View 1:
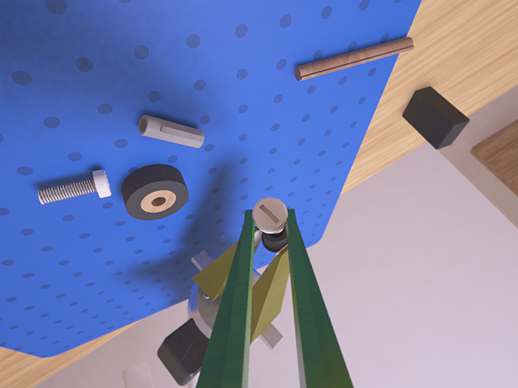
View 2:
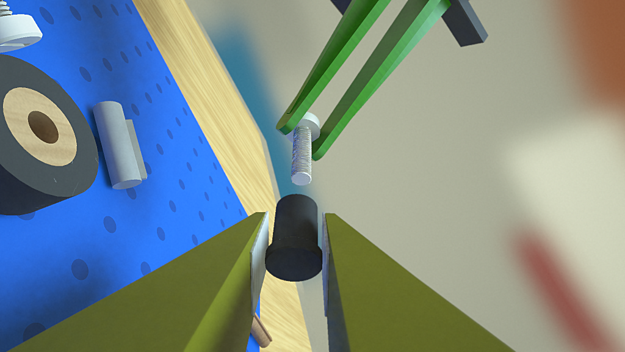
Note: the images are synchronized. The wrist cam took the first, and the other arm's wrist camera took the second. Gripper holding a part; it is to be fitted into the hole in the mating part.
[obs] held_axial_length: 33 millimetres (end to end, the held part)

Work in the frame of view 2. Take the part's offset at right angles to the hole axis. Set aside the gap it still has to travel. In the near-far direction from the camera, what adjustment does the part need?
Move it farther from the camera.

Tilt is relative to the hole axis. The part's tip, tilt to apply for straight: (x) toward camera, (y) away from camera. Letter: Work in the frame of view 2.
x

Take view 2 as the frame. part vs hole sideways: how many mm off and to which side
1.1 mm, right
